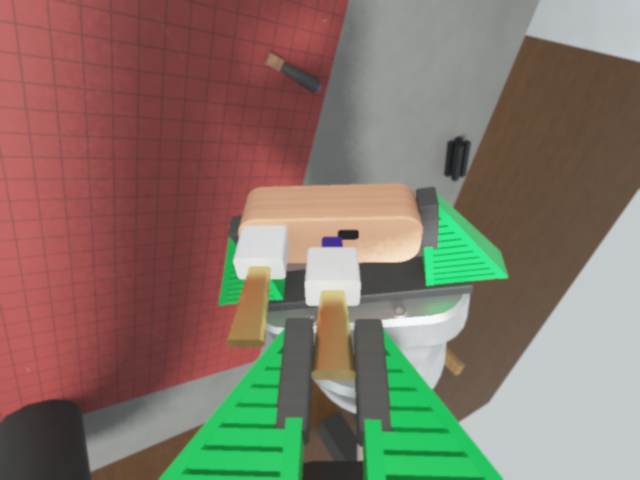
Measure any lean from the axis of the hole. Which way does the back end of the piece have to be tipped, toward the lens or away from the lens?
Away from the lens
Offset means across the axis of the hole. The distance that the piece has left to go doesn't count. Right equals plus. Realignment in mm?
4.7 mm
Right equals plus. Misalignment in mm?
-4.7 mm
